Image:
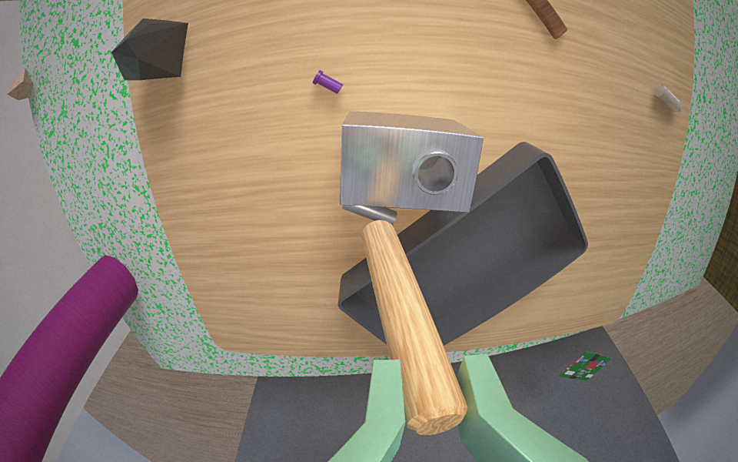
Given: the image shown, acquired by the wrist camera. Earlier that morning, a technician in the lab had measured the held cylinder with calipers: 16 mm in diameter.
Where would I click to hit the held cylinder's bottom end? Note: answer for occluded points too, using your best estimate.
x=377, y=233
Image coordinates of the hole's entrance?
x=436, y=174
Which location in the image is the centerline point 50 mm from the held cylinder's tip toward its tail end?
x=401, y=306
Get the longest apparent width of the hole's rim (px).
37 px
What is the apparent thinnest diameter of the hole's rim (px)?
35 px
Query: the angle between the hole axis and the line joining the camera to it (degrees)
22 deg
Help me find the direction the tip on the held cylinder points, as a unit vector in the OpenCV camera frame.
[-0.14, -0.49, 0.86]
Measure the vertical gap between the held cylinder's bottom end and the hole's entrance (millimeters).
2.4 mm
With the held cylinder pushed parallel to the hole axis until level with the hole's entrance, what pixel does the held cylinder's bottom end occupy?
x=377, y=230
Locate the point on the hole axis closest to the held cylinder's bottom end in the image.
x=437, y=175
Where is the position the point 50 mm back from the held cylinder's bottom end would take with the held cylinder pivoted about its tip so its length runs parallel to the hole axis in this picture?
x=381, y=306
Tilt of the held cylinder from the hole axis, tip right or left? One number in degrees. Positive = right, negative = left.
-7
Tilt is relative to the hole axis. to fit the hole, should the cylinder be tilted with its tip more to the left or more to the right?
right
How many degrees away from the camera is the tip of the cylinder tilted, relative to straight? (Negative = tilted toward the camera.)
-3°
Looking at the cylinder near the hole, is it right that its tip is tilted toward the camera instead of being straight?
Yes
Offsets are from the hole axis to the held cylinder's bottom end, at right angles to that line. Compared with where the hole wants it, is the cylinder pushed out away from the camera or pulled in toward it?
Pushed out
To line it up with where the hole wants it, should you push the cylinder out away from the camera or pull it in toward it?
Pull in
